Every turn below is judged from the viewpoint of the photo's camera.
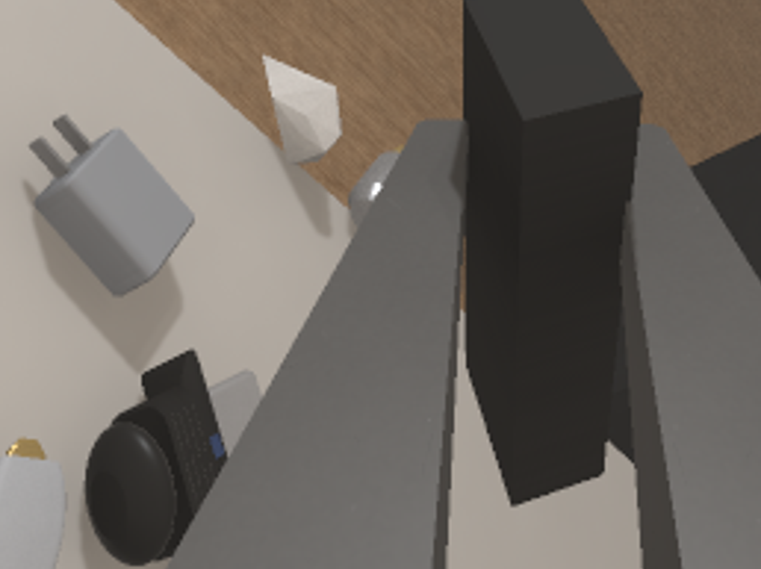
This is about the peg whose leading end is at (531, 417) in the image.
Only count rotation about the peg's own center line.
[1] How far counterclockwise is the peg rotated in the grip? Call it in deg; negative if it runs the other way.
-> 20

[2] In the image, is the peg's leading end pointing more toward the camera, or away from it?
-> Away

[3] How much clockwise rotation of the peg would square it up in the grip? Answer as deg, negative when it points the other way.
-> 20
